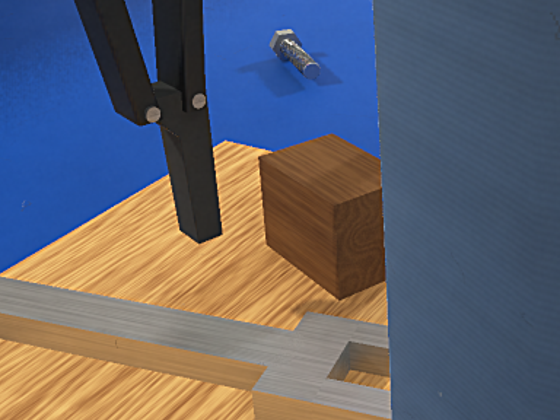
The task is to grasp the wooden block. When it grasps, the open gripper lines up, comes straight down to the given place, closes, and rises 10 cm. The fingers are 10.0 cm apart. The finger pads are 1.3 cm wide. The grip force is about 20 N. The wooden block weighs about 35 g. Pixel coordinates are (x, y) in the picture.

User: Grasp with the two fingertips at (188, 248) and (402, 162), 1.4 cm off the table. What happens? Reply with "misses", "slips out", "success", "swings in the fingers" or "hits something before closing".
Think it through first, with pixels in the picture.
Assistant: Way in: clear.
The fingers overlap it by 2.3 cm from their tips.
Width at the pads: 3.2 cm
Once gripped, the pads press on it head-on.
Weight: about 35 g
Center of mass: (335, 212), 2.2 cm horizontally from the middle of where it's gripped
The pads can hold that.
Answer: success
